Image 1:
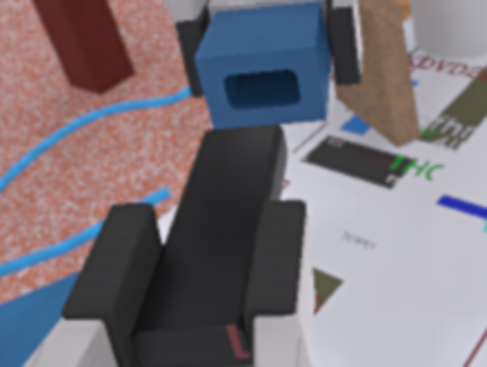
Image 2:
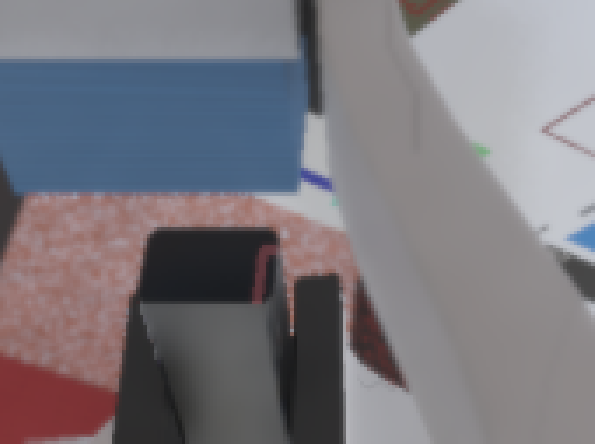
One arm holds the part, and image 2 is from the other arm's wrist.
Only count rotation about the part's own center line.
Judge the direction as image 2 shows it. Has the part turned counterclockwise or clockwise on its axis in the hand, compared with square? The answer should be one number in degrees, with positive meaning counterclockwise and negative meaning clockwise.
-5
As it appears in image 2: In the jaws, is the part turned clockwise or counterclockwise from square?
clockwise
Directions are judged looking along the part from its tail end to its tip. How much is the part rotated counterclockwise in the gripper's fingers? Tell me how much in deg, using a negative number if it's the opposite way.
5
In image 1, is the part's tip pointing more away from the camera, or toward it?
away
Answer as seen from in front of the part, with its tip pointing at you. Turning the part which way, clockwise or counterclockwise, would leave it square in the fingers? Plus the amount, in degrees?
counterclockwise, 5°
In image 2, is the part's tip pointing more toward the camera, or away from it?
toward
